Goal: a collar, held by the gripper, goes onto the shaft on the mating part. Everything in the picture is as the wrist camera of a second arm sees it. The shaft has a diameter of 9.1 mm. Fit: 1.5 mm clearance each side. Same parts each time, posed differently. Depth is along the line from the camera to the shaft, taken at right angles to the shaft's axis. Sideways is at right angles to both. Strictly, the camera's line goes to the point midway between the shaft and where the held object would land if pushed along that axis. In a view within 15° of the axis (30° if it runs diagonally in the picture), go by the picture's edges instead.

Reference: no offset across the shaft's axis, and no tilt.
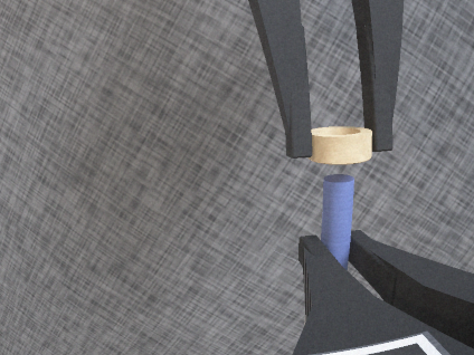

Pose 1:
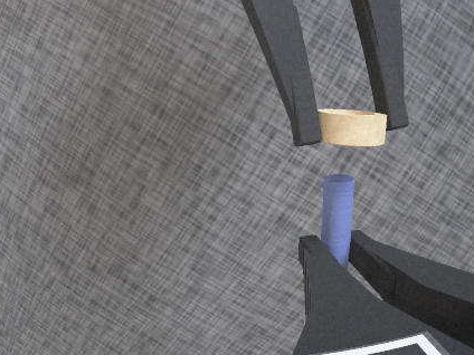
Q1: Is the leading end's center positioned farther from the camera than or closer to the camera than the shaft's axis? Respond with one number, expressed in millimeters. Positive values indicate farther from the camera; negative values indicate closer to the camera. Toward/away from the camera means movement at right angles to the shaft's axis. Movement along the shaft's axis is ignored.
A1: -8
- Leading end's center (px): (349, 141)

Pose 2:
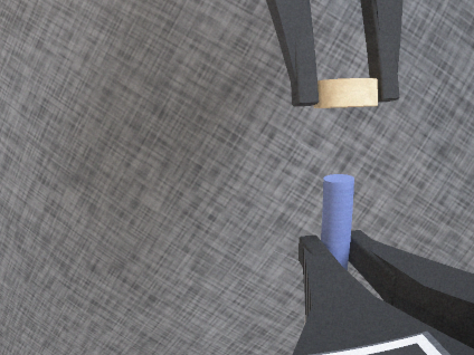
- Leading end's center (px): (345, 107)

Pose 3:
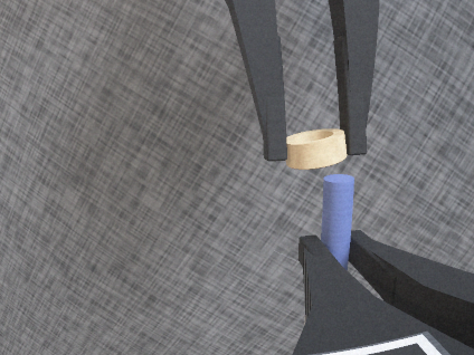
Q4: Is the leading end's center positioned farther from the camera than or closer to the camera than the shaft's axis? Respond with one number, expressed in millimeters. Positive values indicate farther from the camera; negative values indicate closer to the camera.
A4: 5
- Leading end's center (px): (316, 160)
